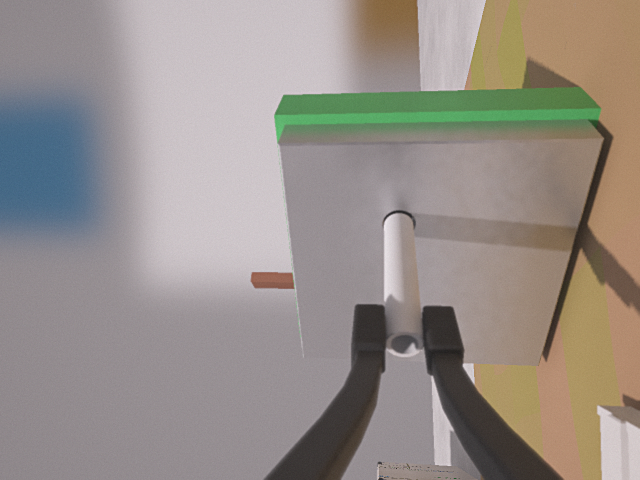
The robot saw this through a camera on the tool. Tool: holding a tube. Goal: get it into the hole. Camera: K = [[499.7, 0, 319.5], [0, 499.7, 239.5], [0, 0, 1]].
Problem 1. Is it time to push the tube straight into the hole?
Yes. It's lined up and straight, so push it straight in.

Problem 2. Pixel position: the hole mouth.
(399, 223)

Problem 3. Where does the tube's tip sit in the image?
(398, 225)

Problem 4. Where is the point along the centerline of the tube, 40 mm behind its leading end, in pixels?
(403, 326)

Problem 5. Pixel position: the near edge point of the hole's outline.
(398, 210)

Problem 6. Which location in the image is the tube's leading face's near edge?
(398, 213)

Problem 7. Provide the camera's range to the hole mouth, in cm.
14.4 cm

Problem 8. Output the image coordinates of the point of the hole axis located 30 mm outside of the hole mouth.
(402, 294)

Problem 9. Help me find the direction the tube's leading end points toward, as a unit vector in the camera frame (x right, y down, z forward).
[0.10, -0.58, 0.81]

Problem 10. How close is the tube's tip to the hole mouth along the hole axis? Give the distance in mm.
0.9 mm

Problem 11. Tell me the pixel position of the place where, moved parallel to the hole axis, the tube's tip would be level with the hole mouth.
(398, 223)

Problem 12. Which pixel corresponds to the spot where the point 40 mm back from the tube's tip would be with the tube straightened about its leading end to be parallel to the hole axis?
(403, 326)
